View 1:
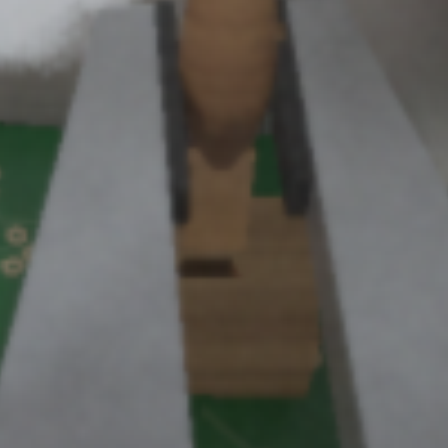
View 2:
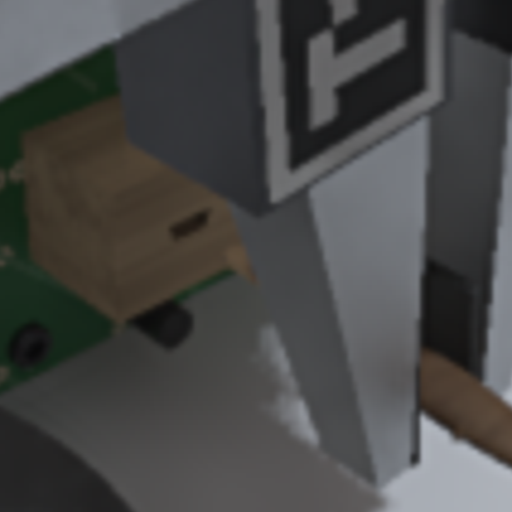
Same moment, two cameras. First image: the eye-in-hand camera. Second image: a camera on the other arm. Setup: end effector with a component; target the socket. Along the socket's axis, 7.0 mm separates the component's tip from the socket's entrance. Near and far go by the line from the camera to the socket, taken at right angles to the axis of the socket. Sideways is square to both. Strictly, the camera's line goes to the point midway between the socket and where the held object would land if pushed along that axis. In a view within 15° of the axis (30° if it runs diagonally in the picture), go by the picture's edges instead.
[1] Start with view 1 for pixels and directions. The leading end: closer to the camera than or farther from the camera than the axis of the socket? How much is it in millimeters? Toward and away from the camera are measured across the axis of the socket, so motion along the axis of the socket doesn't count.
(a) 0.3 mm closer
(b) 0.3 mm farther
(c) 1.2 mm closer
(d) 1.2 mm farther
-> c

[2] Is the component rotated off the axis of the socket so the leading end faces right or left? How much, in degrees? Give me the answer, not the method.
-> 0 degrees

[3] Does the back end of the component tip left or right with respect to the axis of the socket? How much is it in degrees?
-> 0 degrees

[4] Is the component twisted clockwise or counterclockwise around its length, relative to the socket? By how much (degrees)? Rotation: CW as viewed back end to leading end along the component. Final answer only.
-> 1 degree clockwise

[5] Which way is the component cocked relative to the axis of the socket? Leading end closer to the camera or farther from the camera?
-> closer
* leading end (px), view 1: (214, 243)
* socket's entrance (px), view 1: (207, 267)
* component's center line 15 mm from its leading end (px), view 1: (221, 142)
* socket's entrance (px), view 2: (190, 225)
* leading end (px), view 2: (239, 250)
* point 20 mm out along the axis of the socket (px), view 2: (348, 327)
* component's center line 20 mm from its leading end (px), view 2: (406, 366)
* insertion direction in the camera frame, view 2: [-0.67, -0.45, 0.59]
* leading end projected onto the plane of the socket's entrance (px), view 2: (186, 216)
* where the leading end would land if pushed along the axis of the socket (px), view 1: (212, 279)

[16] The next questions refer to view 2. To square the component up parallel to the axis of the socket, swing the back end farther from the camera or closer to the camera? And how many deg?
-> 1 degree closer
